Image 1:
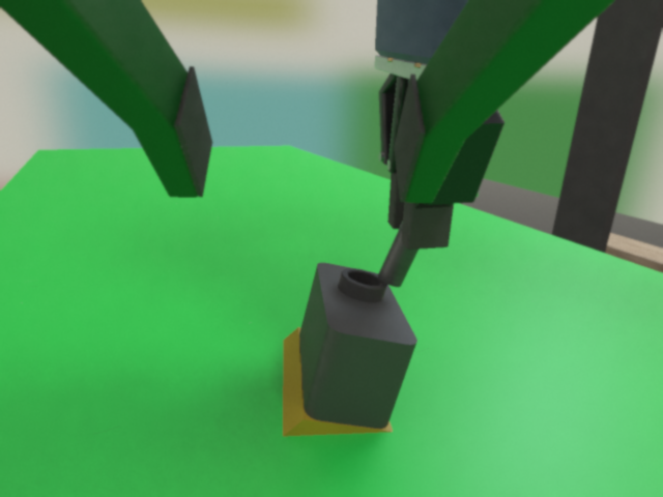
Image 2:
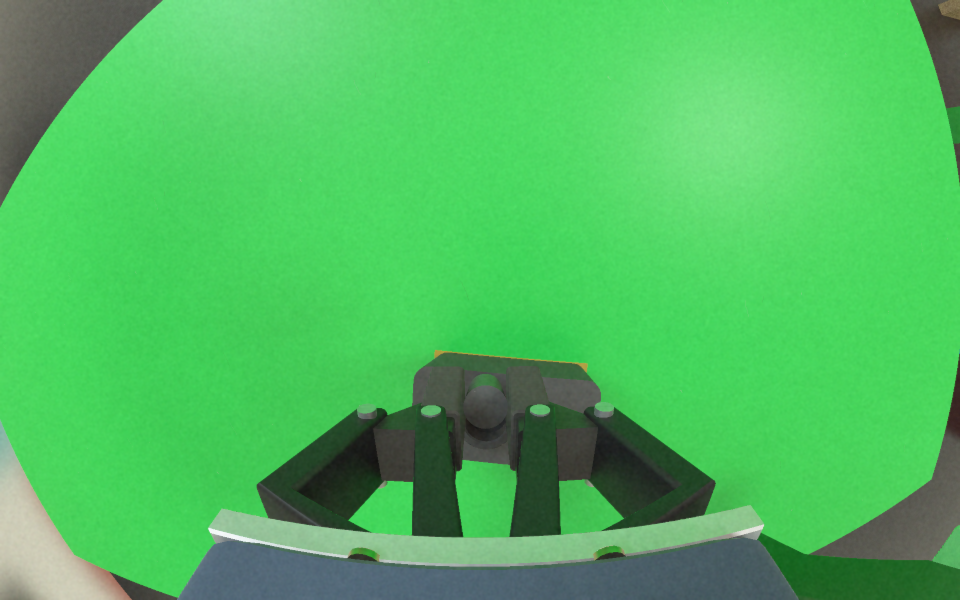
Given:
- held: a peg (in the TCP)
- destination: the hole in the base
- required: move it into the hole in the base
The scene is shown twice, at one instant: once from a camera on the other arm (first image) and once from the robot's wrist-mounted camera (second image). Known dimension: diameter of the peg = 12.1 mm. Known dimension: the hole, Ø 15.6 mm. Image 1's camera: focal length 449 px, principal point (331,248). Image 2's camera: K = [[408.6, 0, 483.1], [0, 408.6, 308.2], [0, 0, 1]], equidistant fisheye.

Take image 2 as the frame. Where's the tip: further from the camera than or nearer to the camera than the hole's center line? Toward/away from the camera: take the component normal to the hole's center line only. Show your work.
Image 2: tip at (485,390), hole at (485,422)
Image 1: tip at (389,280), hole at (364,277)
Let g be the gap along the axis, d the offset away from image 2's camera, and s the offset to the right in image 2
s ≈ -3.6 mm
In image 2 it looks -10.9 mm out along the axis: 0.31 g + 0.95 d + 0.04 s = -10.9
In image 1 it looks 2.3 mm out along the axis: 0.94 g - 0.02 d - 0.34 s = 2.3
Solving: g = 0.9 mm, d = -11.6 mm
Final answer: nearer
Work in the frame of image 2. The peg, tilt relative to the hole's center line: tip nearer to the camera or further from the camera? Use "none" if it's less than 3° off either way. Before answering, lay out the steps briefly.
If it were straight, the peg would be seen about 14° from end-on
It's seen about 7° from end-on
Its tail end leans 14 - 7 = 7° nearer to the camera, so its tip points further from the camera
Final answer: further
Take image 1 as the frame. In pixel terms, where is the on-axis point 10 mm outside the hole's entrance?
(370,257)
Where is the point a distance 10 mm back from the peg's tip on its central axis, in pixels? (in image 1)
(398,261)
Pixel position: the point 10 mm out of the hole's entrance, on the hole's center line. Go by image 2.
(482,430)
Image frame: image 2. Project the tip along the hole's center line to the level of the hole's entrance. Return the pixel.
(485,389)
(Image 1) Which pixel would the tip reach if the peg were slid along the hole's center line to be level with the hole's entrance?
(389,281)
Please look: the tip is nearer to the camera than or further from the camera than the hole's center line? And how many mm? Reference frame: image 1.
further, 4.5 mm
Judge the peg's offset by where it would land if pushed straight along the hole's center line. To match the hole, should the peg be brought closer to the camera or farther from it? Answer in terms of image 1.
Closer
